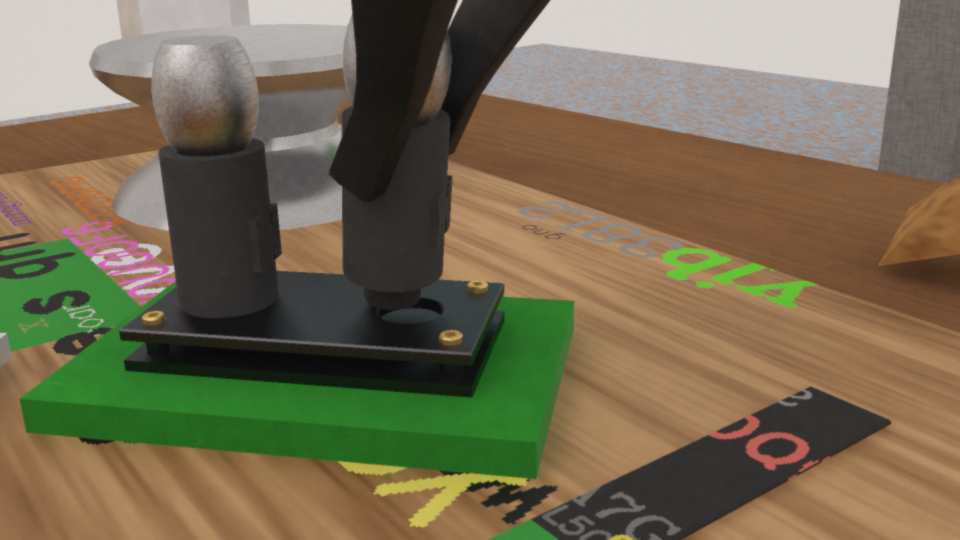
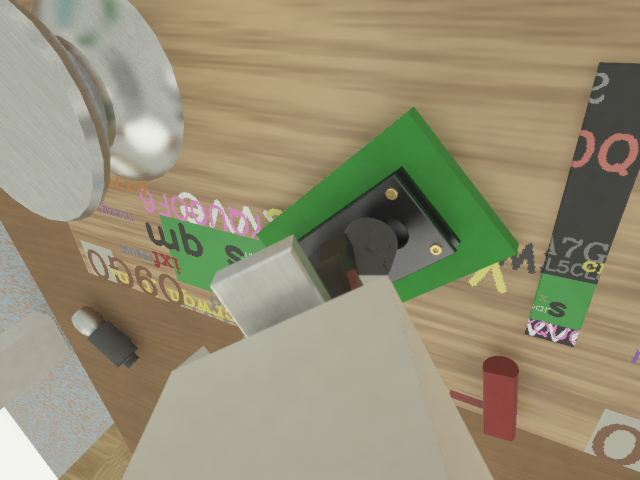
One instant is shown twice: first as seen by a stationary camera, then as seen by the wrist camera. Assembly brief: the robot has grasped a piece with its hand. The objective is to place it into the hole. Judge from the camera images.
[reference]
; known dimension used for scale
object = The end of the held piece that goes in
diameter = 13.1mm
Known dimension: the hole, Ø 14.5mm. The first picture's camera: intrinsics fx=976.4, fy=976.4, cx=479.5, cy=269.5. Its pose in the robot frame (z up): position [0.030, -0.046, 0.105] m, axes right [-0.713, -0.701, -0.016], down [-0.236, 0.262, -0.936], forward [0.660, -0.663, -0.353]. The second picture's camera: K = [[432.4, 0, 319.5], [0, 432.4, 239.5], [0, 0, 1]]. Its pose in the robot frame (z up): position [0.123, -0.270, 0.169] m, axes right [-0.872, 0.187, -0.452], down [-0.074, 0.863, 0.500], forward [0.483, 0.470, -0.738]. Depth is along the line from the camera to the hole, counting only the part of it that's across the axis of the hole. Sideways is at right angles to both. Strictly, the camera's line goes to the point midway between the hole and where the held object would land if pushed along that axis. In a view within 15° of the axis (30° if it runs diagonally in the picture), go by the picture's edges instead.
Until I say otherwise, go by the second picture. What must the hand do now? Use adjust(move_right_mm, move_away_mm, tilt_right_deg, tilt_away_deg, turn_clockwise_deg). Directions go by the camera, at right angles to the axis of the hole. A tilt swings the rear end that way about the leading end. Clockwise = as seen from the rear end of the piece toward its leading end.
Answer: adjust(6.2, -3.5, -7, 3, 0)
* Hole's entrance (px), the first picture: (410, 309)
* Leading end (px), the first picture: (392, 296)
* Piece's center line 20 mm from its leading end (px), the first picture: (394, 218)
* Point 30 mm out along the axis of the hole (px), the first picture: (404, 182)
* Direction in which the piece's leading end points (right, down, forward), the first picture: [-0.06, 0.89, 0.45]
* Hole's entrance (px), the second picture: (391, 234)
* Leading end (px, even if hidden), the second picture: (374, 232)
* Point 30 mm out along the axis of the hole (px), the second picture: (364, 273)
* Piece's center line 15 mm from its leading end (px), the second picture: (366, 251)
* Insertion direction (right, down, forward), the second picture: [0.45, -0.50, 0.74]
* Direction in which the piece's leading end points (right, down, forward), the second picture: [0.33, -0.53, 0.78]
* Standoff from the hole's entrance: 1 mm
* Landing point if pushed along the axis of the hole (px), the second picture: (375, 231)
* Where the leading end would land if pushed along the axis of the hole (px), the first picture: (392, 300)
